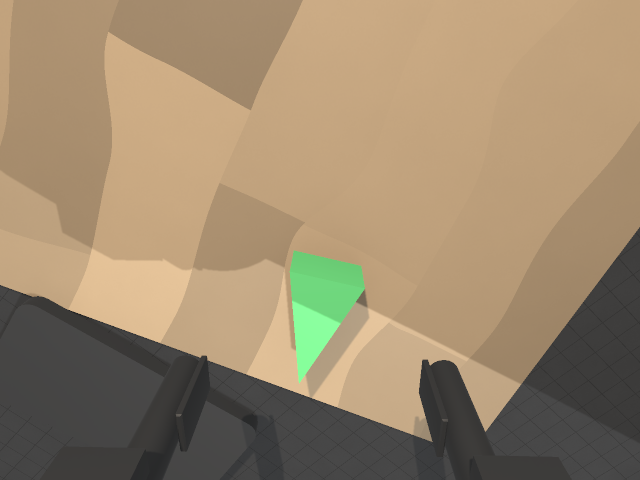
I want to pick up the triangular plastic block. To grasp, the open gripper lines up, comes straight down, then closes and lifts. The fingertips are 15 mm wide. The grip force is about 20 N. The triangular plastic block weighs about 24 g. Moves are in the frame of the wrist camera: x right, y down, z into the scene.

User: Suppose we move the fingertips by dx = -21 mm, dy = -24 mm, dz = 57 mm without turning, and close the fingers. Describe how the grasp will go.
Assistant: A finger hits the triangular plastic block on the way in.

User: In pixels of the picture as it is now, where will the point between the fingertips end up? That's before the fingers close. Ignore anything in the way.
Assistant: (272, 291)

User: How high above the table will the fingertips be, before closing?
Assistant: 10 mm
